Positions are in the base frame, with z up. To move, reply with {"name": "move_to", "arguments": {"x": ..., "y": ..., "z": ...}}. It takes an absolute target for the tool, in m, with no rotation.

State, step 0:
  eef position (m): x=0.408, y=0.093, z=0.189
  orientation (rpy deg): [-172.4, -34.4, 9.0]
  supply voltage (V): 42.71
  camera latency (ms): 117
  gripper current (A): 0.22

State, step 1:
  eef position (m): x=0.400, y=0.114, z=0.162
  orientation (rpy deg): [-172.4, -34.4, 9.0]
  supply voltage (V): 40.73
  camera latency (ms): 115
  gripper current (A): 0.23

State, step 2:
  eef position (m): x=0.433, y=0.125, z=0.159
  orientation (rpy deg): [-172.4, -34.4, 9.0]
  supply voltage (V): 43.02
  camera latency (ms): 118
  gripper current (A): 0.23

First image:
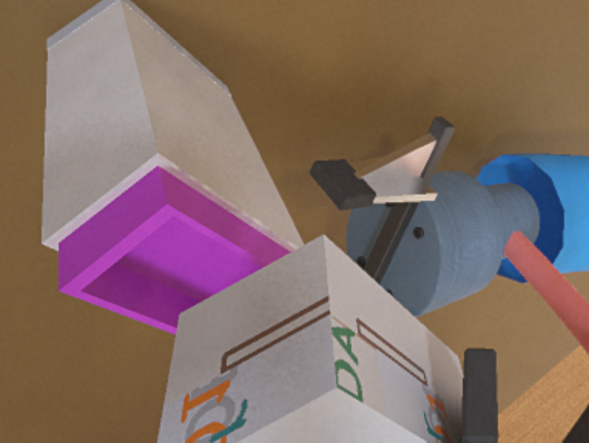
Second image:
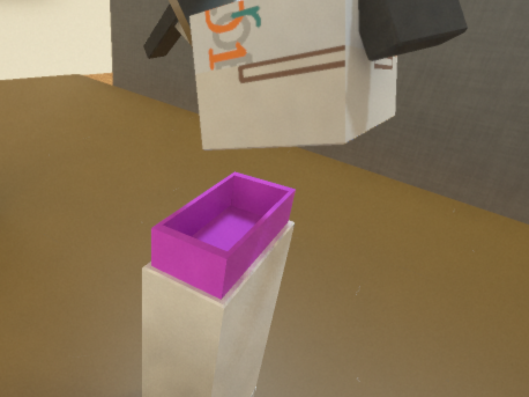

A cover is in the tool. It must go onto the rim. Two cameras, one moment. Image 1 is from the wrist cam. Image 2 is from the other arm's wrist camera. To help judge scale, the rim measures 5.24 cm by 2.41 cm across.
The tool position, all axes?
x=0.433, y=0.125, z=0.159

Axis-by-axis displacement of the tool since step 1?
x=0.033, y=0.011, z=-0.003

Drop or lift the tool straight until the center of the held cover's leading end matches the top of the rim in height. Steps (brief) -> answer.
Now at x=0.433, y=0.125, z=0.159
Move by x=0.000, y=0.000, z=-0.030
x: 0.433 + 0.000 = 0.433
y: 0.125 + 0.000 = 0.125
z: 0.159 - 0.030 = 0.129
=> {"name": "move_to", "arguments": {"x": 0.433, "y": 0.125, "z": 0.129}}
